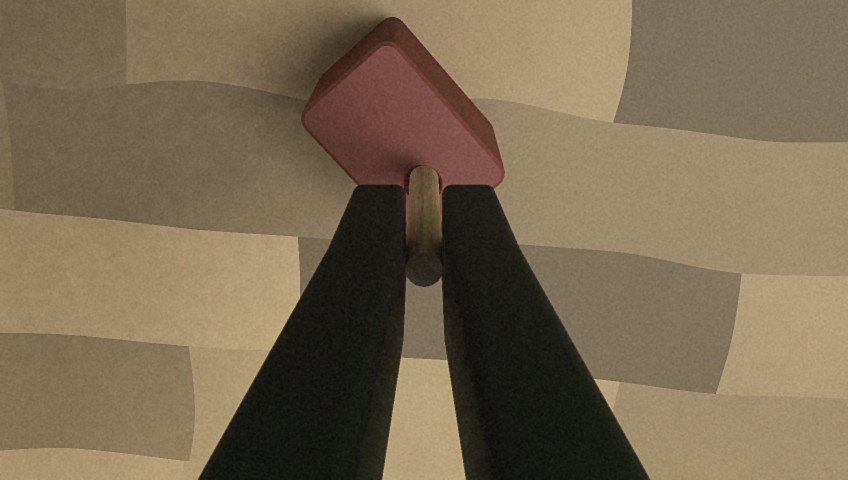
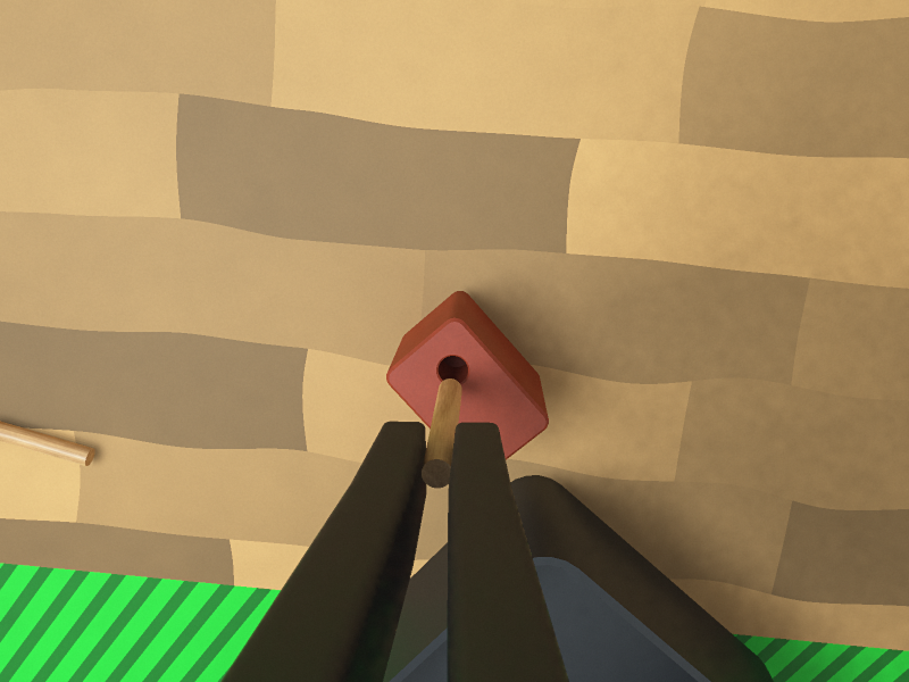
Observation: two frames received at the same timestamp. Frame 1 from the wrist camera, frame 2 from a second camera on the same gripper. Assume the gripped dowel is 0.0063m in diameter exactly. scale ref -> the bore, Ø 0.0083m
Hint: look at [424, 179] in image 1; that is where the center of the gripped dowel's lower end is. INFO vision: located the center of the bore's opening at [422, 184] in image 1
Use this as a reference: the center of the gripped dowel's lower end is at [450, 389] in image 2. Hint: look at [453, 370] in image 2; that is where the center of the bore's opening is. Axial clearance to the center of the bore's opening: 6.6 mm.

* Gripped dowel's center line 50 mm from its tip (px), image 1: [424, 265]
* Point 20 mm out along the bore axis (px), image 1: [421, 213]
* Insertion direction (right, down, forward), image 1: [0.00, -0.35, 0.94]
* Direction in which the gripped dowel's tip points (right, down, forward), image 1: [0.00, -0.35, 0.94]
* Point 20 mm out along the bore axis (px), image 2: [449, 394]
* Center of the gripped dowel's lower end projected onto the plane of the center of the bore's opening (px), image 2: [451, 382]
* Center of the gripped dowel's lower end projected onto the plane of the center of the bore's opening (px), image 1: [424, 170]

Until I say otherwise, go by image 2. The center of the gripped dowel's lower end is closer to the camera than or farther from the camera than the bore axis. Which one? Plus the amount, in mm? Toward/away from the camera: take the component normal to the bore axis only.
Farther, 3 mm

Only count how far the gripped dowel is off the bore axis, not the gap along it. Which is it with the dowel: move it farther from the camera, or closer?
Move it closer to the camera, 3 mm.

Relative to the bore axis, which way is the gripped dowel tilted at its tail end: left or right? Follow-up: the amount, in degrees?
0°

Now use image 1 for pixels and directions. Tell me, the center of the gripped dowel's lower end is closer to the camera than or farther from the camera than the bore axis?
Closer

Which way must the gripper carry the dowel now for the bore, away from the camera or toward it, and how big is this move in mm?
Away from the camera, 3 mm.

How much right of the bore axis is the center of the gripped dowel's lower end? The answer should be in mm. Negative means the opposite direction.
0
